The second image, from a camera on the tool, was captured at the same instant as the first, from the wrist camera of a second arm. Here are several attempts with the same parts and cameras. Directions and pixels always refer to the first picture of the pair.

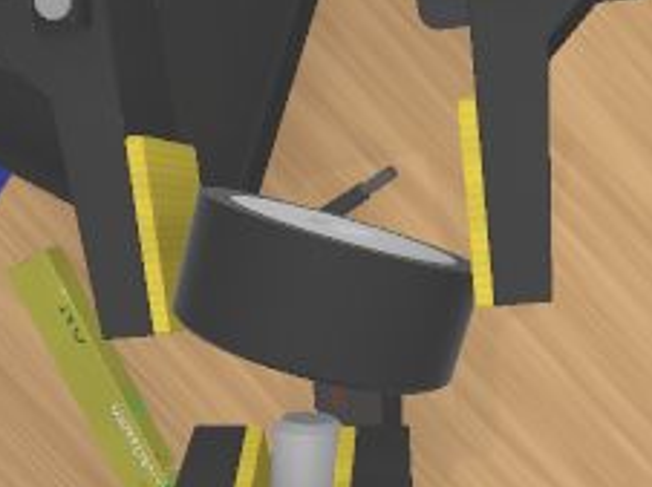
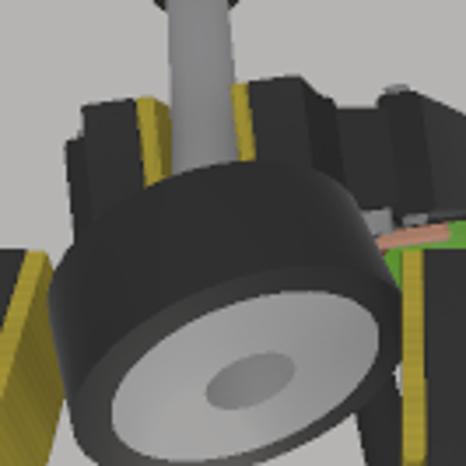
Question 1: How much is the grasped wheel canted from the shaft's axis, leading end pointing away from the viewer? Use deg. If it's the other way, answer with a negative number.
+4

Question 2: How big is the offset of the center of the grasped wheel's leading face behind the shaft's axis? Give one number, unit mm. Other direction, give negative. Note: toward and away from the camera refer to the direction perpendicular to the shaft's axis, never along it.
+2.0

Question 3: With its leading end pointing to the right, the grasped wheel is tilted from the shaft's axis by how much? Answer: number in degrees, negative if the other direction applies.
-12

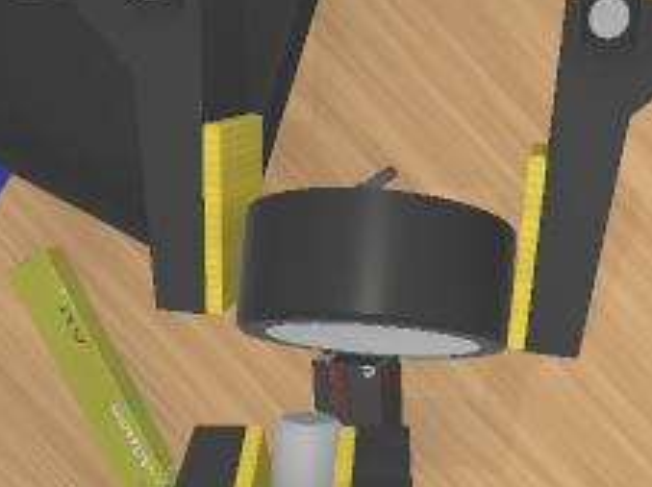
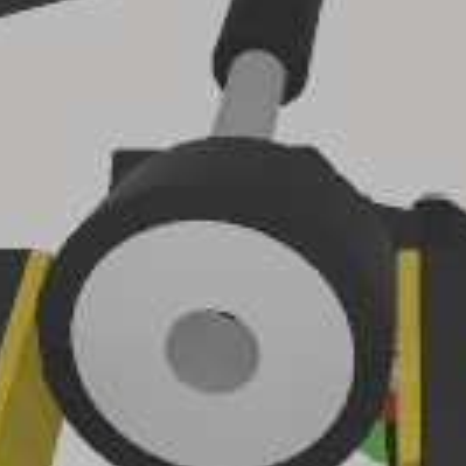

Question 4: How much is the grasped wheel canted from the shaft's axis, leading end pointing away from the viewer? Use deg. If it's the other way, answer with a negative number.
-17

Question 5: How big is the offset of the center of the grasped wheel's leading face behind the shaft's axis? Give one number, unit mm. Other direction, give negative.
+5.4

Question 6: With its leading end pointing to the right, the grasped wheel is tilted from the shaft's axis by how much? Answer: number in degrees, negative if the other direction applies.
-1

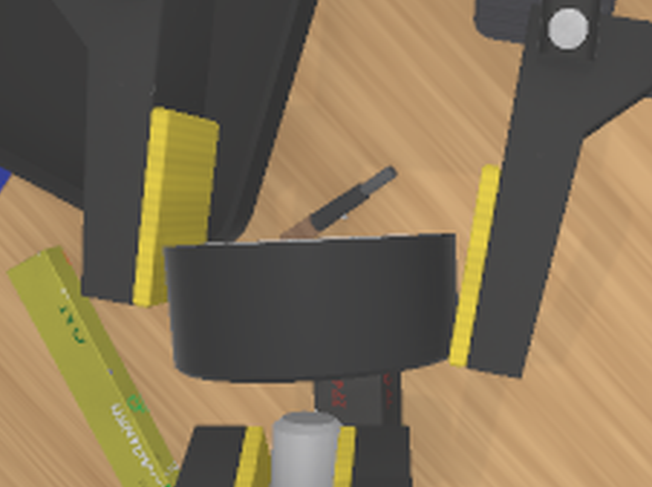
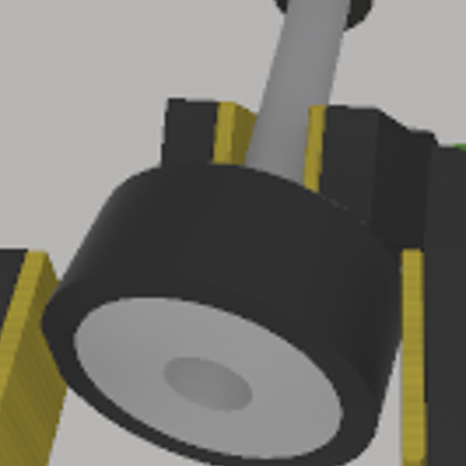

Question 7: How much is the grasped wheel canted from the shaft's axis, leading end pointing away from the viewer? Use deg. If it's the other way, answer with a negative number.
-2

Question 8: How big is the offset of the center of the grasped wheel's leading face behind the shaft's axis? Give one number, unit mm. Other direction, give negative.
+2.5

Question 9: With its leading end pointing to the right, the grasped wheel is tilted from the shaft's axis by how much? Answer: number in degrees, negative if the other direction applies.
+7

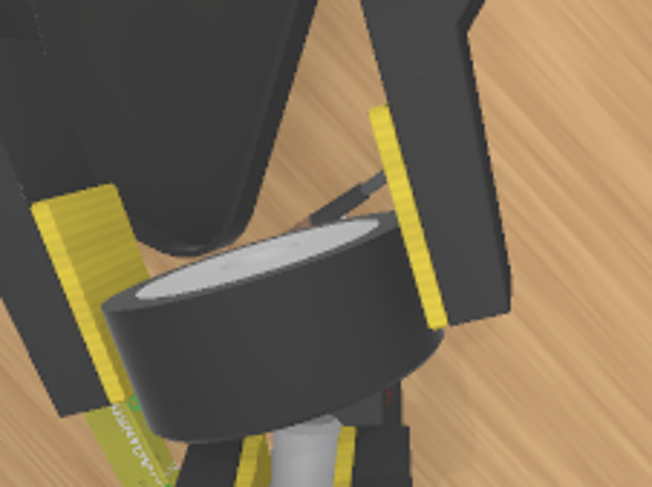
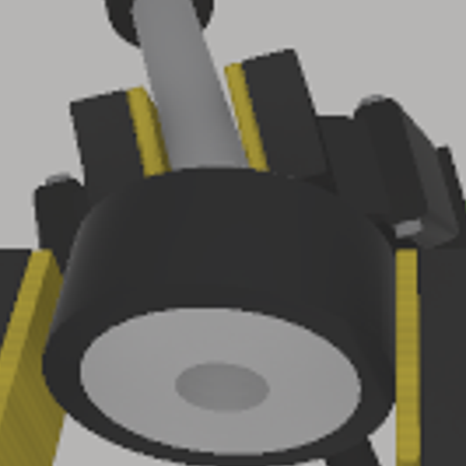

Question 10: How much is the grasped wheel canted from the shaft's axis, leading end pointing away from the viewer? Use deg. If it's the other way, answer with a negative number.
+4

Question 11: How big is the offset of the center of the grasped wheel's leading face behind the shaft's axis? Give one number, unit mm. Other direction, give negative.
-5.9

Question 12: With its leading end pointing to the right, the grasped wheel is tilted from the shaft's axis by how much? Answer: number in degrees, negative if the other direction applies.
+20
